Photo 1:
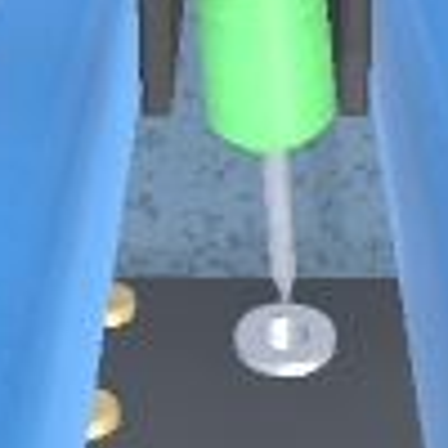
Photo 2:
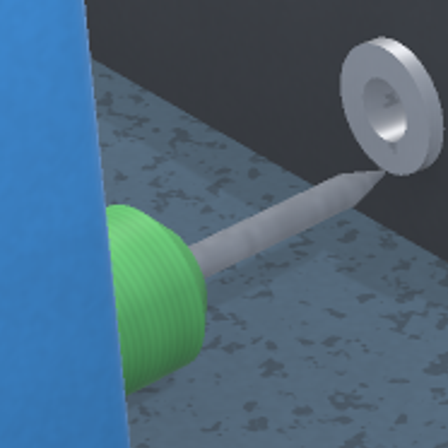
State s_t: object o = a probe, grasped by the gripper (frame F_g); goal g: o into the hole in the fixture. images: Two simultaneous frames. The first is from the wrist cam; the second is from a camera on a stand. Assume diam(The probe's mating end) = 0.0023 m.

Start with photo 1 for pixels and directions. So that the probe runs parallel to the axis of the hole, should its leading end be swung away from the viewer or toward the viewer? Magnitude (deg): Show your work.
If it were straight, the probe would be seen about 51° from end-on
It's seen about 52° from end-on
Its rear end leans 52 - 51 = 1° away from the viewer, so its leading end points toward the viewer
So: 1° away

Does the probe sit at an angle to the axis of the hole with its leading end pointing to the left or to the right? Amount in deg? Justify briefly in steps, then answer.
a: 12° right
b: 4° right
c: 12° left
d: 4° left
Leading end at (286, 301)
30 mm back along its center line: (263, 19)
If it were straight, that would be at (288, 21)
The difference has a component of 25.6 px to the left
At about 11.91 px/mm, that's 25.6 / 11.91 = 2.1 mm
Its rear end leans asin(2.1 / 30) = 4° that way, so its leading end points to the right
So: b

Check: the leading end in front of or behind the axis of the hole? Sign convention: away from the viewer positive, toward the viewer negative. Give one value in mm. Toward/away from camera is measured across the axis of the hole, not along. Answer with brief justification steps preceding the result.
Photo 1: leading end at (286, 301), hole at (285, 333)
Photo 2: leading end at (383, 172), hole at (384, 109)
Let g be the gap along the axis, d the offset away from photo 1's camera, and s the offset to the right in photo 1
s ≈ 0.0 mm
In photo 1 it looks 3.1 mm out along the axis: 0.77 g + 0.64 d = 3.1
In photo 2 it looks 3.8 mm across the axis (down is positive): 0.83 d - 0.56 s = 3.8
Solving: g = 0.2 mm, d = 4.6 mm
So: 4.6
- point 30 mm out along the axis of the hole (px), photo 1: (288, 49)
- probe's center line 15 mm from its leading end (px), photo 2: (216, 253)
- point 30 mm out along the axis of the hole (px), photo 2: (6, 257)
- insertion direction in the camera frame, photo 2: [0.70, -0.39, 0.59]
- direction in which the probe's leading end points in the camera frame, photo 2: [0.65, -0.43, 0.62]
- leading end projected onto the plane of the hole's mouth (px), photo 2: (385, 171)
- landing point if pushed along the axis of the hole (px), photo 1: (286, 302)

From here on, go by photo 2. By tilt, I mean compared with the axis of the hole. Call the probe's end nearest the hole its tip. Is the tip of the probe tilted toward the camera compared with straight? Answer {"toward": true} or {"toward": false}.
{"toward": false}

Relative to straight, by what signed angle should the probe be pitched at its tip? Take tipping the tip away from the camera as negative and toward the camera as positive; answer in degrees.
+3°
